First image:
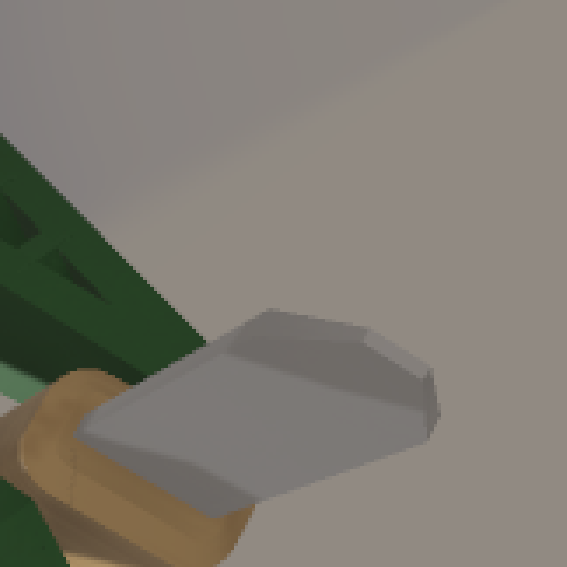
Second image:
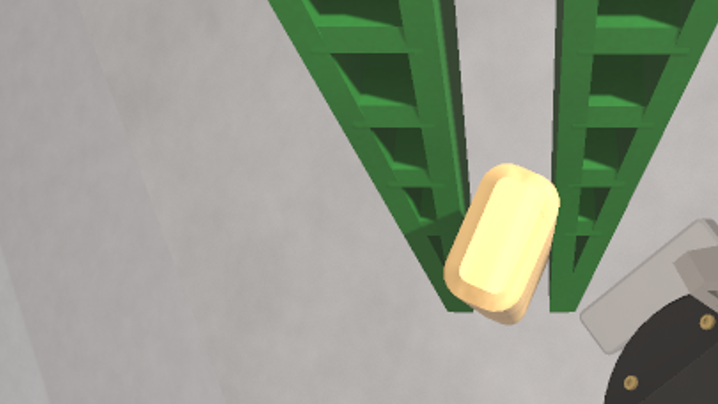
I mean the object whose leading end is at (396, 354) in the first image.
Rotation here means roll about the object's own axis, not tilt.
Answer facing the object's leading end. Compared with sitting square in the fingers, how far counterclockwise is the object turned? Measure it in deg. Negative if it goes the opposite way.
23.5
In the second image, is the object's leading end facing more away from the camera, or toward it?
away
